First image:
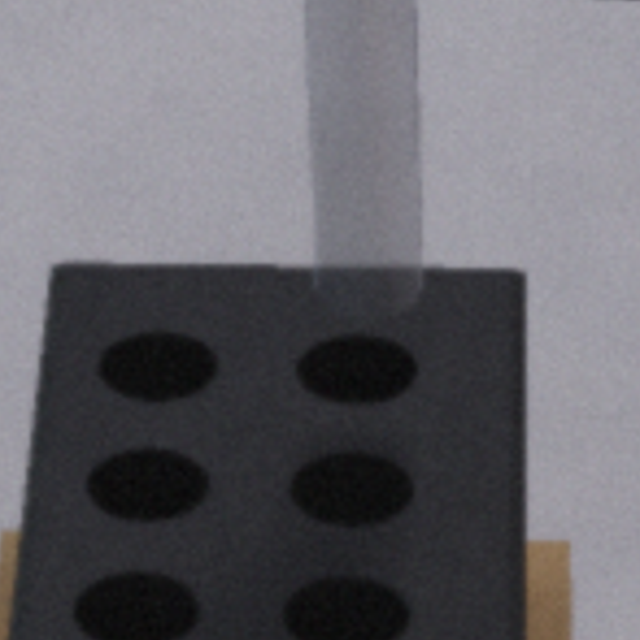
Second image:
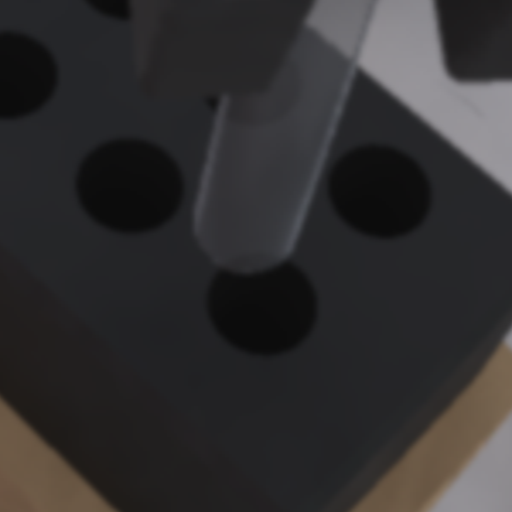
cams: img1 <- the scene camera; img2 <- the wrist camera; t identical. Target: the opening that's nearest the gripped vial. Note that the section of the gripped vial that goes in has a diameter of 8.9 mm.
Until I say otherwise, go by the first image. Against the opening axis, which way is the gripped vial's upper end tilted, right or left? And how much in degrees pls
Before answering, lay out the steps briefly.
Tip at (370, 291)
20 mm back along its center line: (363, 94)
If it were straight, that would be at (376, 91)
The difference has a component of 13.0 px left
At about 12.38 px/mm, that's 13.0 / 12.38 = 1.1 mm
Its upper end leans asin(1.1 / 20) = 3° that way, so its tip points right
Answer: 3° left
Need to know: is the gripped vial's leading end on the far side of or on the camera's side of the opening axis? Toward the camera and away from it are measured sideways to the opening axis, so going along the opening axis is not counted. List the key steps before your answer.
The first image: tip at (370, 291), opening at (357, 369)
The second image: tip at (243, 231), opening at (262, 303)
Let g be the gap along the axis, d the offset away from the first image's camera, and s the offset to the right in the first image
s ≈ 0.9 mm
In the first image it looks 6.6 mm out along the axis: 0.81 g + 0.59 d = 6.6
In the second image it looks -3.6 mm across the axis (right is positive): 0.91 d - 0.42 s = -3.6
Solving: g = 10.7 mm, d = -3.5 mm
Answer: Camera's side
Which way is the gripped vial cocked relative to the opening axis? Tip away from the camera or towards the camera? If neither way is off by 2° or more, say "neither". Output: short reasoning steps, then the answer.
If it were straight, the gripped vial would be seen about 55° from end-on
It's seen about 54° from end-on
Its upper end leans 55 - 54 = 1° towards the camera, so its tip points away from the camera
Answer: neither
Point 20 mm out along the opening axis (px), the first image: (363, 176)
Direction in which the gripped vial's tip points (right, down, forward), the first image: [0.14, 0.72, 0.68]
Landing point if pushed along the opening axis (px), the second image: (228, 284)
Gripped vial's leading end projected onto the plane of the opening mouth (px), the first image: (366, 393)
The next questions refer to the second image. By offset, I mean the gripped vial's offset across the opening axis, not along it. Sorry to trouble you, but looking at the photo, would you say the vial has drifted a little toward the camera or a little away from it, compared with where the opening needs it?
away
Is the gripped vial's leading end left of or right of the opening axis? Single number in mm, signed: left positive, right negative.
3.5
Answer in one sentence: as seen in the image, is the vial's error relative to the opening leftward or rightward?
Its error is leftward.
